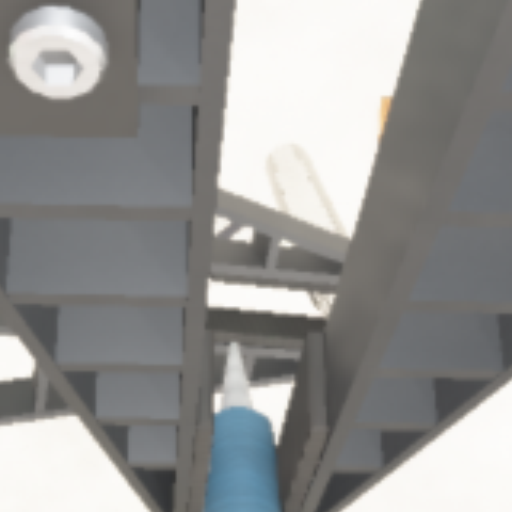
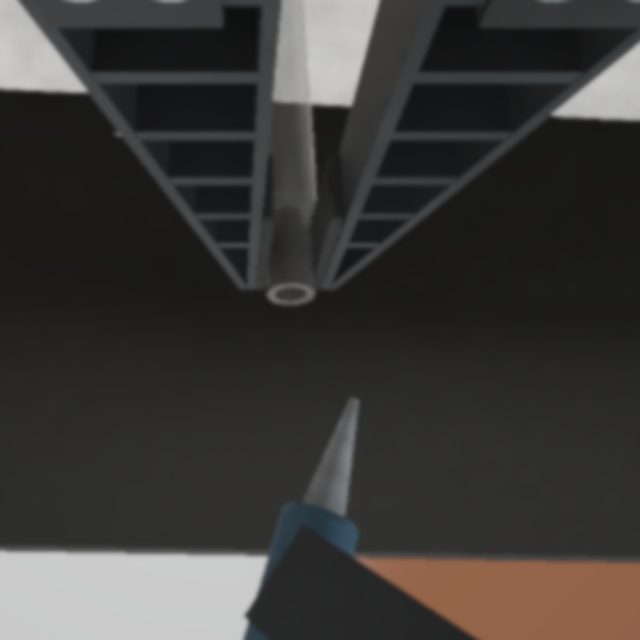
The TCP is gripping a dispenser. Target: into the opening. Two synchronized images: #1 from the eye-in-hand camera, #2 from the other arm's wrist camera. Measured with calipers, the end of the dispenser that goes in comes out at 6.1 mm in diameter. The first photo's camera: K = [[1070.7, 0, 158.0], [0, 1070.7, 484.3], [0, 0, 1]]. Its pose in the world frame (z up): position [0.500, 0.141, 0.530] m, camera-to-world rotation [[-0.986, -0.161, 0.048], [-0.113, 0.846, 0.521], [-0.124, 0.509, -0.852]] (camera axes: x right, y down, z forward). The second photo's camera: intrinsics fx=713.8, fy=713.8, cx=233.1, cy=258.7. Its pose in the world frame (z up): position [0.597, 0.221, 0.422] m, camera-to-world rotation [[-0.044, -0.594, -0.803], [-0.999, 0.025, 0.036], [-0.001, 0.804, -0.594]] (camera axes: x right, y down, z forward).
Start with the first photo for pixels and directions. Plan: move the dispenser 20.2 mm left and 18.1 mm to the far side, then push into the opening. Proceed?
No. That move goes the wrong way. Swing the dispenser's back end 8° right and 18° to the near side, pivoting on its leading end. Move the dispenser 20.2 mm right and 18.1 mm to the far side. Then slide it straight in.
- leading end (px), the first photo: (233, 345)
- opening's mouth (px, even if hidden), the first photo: (356, 328)
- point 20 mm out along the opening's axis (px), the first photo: (376, 376)
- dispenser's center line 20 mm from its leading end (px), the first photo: (238, 443)
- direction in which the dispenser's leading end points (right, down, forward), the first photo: [0.01, -0.78, 0.62]
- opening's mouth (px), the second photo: (290, 294)
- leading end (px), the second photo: (354, 399)
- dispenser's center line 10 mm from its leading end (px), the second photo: (335, 465)
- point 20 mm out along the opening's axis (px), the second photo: (294, 391)
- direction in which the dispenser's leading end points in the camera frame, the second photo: [0.33, -0.84, 0.43]
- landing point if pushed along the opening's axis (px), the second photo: (339, 225)
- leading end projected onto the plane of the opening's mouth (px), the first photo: (221, 275)
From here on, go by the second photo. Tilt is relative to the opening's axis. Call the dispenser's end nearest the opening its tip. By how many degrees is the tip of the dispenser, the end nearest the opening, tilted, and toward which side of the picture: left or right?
20° to the right
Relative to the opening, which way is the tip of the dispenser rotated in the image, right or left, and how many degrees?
Right, 20 degrees
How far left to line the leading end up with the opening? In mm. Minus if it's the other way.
9.6
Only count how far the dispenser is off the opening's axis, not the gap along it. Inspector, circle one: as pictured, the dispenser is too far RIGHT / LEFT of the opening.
Right
